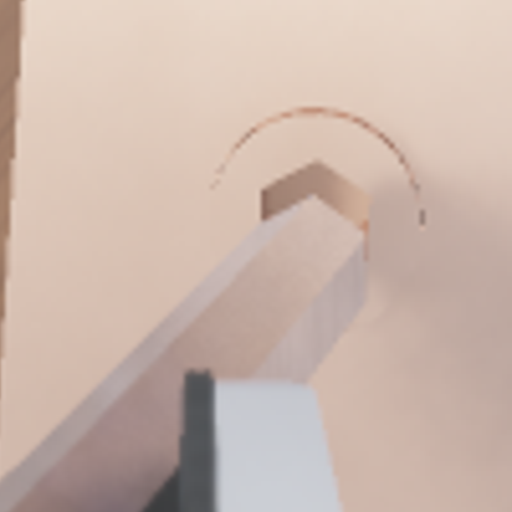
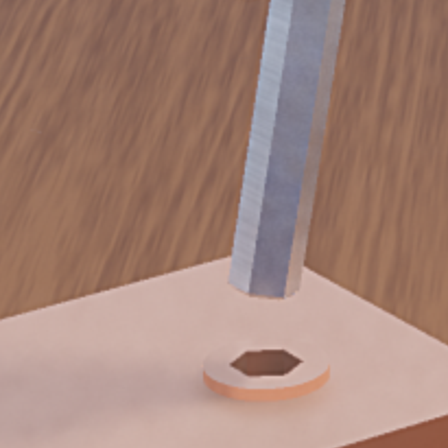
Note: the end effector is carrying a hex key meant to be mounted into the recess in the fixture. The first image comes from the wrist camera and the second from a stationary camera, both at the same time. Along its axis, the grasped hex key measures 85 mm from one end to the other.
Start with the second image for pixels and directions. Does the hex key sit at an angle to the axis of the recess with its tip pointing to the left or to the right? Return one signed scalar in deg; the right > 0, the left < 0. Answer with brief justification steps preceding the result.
Tip at (262, 290)
30 mm back along its center line: (299, 52)
If it were straight, that would be at (254, 58)
The difference has a component of 45.5 px to the right
At about 8.44 px/mm, that's 45.5 / 8.44 = 5.4 mm
Its tail end leans asin(5.4 / 30) = 10° that way, so its tip points to the left
Final answer: -10
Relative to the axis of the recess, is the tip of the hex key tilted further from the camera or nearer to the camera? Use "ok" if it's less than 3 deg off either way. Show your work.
If it were straight, the hex key would be seen about 67° from end-on
It's seen about 74° from end-on
Its tail end leans 74 - 67 = 7° further from the camera, so its tip points nearer to the camera
Final answer: nearer
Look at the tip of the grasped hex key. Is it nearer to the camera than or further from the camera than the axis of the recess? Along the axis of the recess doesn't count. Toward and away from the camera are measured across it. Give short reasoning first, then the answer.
The second image: tip at (262, 290), recess at (266, 362)
The first image: tip at (314, 260), recess at (314, 224)
Let g be the gap along the axis, d the offset away from the second image's camera, and s the offset to the right in the second image
s ≈ -0.1 mm
In the second image it looks 8.9 mm out along the axis: 0.91 g + 0.41 d = 8.9
In the first image it looks 2.2 mm out along the axis: 0.28 g + 0.87 d - 0.42 s = 2.2
Solving: g = 10.1 mm, d = -0.8 mm
Final answer: nearer
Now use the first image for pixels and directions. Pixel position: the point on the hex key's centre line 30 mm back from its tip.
(173, 422)
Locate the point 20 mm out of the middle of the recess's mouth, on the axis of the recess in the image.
(301, 317)
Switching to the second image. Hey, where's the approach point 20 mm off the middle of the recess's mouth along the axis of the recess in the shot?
(260, 212)
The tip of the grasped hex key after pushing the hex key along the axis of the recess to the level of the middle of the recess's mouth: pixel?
(265, 365)
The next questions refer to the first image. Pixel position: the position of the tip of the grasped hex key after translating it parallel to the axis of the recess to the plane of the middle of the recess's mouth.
(320, 217)
